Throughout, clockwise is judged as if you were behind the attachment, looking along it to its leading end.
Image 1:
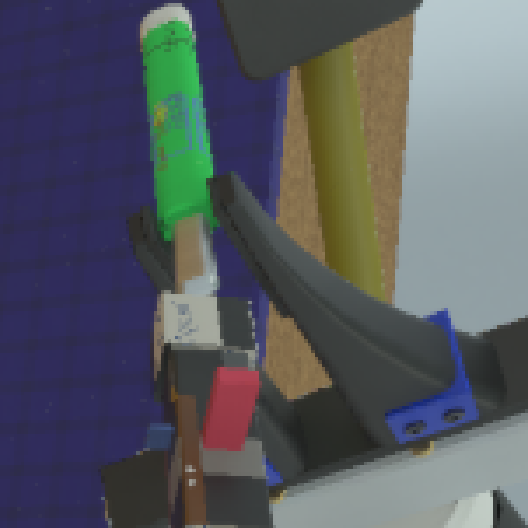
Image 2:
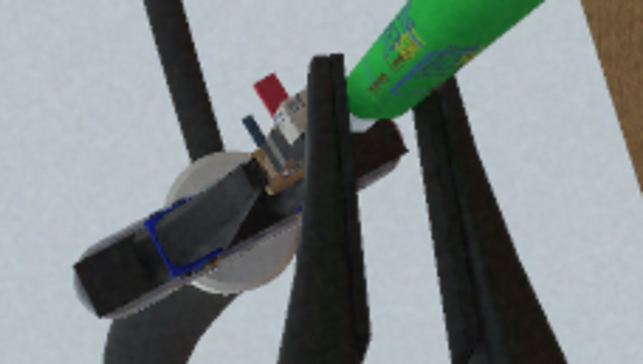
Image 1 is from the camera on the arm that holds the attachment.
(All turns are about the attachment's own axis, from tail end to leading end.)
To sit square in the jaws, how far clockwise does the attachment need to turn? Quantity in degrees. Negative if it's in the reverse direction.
-3
